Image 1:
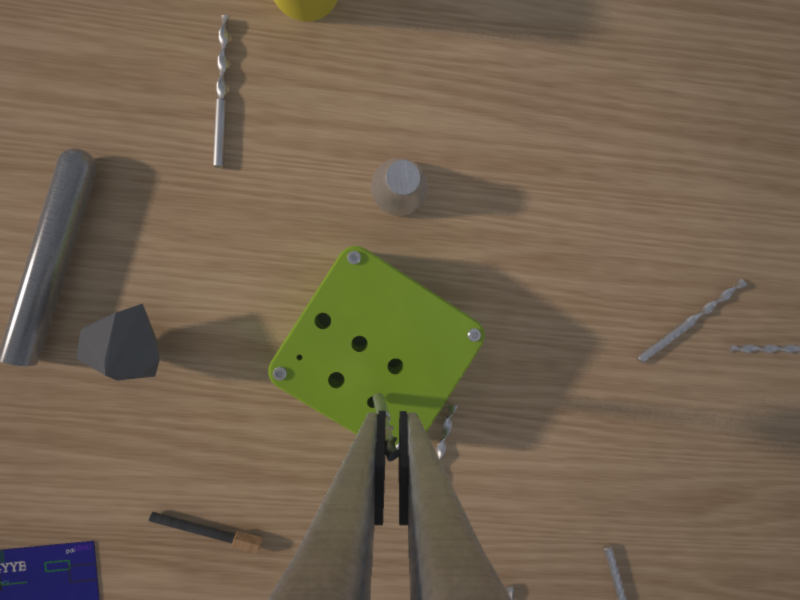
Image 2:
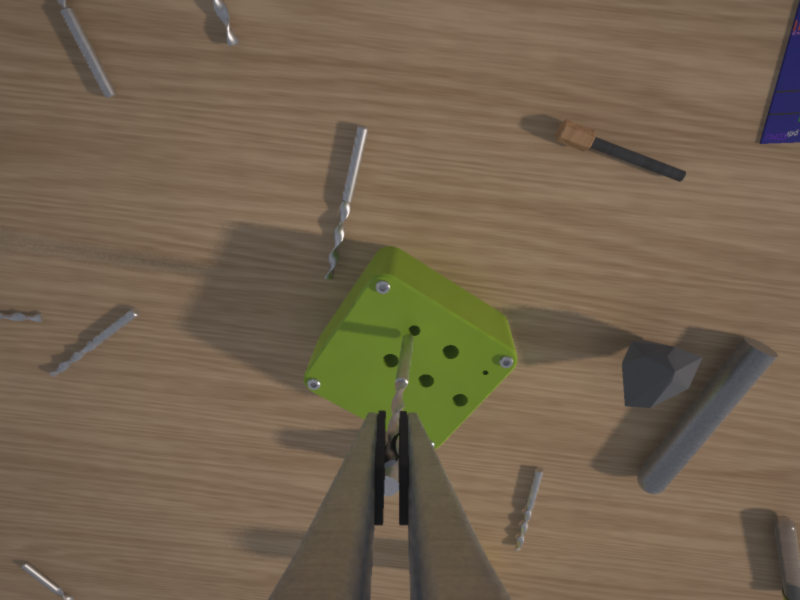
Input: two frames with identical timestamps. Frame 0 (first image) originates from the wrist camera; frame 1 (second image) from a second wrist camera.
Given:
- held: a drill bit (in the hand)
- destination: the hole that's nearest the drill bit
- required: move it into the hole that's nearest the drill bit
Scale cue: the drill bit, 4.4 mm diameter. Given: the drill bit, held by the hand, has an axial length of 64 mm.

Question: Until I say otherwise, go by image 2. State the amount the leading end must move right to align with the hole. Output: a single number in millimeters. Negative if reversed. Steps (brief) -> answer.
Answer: Leading end at (408, 338), hole at (414, 330)
Gap along the axis ≈ 2.1 mm
Pushed straight in, it lands at (408, 335)
Its miss has a component of 5.5 px left
Scale that way ≈ 2.59 px/mm
Offset = 5.5 / 2.59 = 2.1 mm
Final answer: 2.1
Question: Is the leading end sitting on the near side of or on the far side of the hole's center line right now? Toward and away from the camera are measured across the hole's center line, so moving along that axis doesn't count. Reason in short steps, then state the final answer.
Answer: Image 2: leading end at (408, 338), hole at (414, 330)
Image 1: leading end at (378, 397), hole at (372, 402)
Let g be the gap along the axis, d the offset away from image 2's camera, and s the offset to the right in image 2
s ≈ -2.1 mm
In image 2 it looks 3.1 mm out along the axis: 0.51 g + 0.86 d + 0.01 s = 3.1
In image 1 it looks -1.5 mm out along the axis: 0.24 g - 0.96 d - 0.13 s = -1.5
Solving: g = 2.1 mm, d = 2.4 mm
Final answer: Far side
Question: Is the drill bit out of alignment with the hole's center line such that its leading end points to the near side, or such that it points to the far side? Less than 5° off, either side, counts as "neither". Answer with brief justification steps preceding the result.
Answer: Leading end at (408, 338)
50 mm back along its center line: (395, 427)
If it were straight, that would be at (400, 428)
The difference has a component of 0.0 px to the near side
At about 2.6 px/mm, that's 0.0 / 2.6 = 0.0 mm
Its tail end leans asin(0.0 / 50) = 0° that way
Final answer: neither
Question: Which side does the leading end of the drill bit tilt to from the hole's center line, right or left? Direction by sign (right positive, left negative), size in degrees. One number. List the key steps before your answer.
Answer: Leading end at (408, 338)
50 mm back along its center line: (395, 427)
If it were straight, that would be at (400, 428)
The difference has a component of 5.4 px left
At about 3.41 px/mm, that's 5.4 / 3.41 = 1.6 mm
Its tail end leans asin(1.6 / 50) = 2° that way, so its leading end points right
Final answer: 2
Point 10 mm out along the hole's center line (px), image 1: (373, 408)
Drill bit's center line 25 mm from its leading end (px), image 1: (383, 415)
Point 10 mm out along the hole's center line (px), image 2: (413, 344)
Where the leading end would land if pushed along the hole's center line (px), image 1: (378, 396)
